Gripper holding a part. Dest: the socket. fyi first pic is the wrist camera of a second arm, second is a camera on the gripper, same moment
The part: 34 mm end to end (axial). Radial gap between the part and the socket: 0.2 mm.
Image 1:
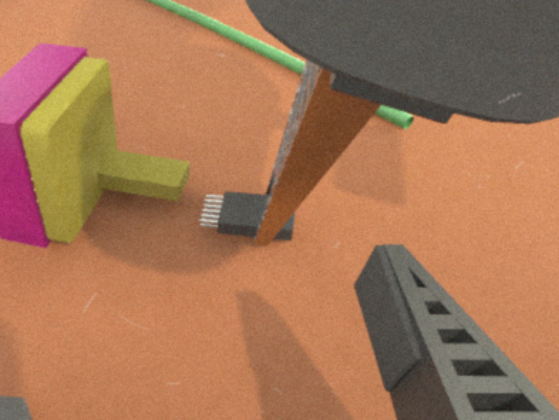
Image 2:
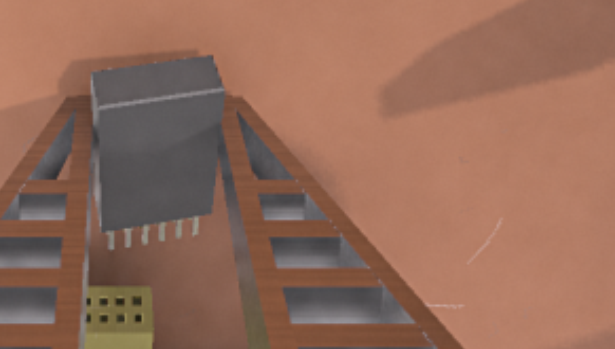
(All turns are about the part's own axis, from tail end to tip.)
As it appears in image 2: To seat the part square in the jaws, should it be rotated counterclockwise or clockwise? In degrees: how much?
10 degrees clockwise
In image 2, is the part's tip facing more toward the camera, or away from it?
Away
